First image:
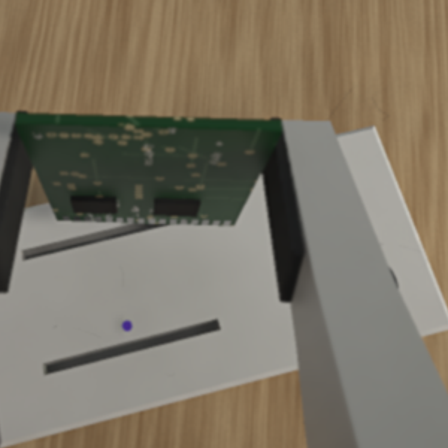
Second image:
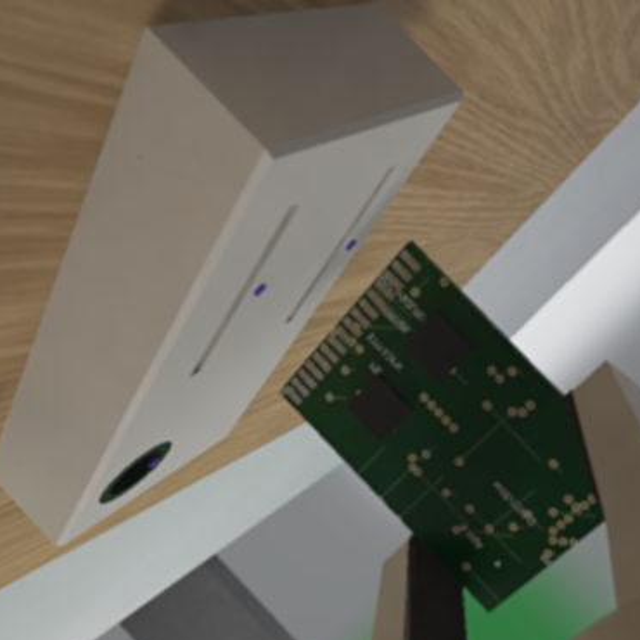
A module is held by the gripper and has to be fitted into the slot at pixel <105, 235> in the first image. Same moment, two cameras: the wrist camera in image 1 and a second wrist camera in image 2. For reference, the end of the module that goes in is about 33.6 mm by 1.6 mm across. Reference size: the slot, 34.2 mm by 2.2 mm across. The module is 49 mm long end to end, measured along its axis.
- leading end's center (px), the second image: (341, 319)
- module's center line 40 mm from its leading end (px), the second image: (522, 506)
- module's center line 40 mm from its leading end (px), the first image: (147, 147)

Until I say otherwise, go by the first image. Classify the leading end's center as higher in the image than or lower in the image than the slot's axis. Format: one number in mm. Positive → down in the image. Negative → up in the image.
-1

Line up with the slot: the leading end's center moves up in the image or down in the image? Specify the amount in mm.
down, 1 mm
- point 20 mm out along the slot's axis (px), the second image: (428, 346)
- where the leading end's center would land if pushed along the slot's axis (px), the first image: (145, 228)
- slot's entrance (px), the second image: (335, 251)

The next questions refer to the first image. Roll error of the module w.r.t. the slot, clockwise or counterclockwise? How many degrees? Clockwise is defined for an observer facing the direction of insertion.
clockwise, 16 degrees

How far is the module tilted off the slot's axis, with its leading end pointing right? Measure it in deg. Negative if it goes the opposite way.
0
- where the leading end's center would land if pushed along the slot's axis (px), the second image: (310, 286)
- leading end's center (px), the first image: (145, 219)
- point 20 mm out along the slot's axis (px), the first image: (100, 208)

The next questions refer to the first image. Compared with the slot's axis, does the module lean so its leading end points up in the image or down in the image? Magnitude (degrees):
0 degrees

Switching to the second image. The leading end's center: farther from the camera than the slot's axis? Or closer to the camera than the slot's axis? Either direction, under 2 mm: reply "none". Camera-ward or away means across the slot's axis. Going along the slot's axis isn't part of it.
farther

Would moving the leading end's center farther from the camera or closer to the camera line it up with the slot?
closer

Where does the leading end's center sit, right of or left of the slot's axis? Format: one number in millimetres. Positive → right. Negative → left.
-7

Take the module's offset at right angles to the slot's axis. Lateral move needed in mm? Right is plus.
7 mm
